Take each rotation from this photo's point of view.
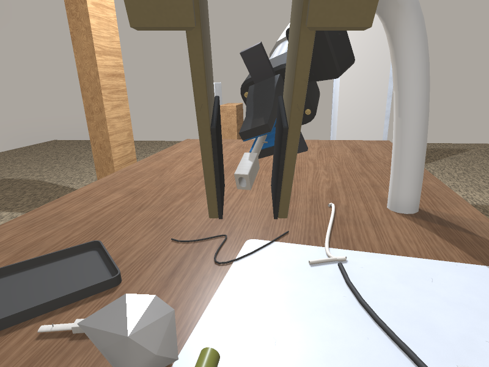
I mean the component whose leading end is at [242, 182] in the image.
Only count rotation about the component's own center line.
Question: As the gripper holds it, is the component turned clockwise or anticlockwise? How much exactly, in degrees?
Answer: 20° clockwise
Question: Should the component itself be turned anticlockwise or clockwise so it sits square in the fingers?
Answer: Anticlockwise
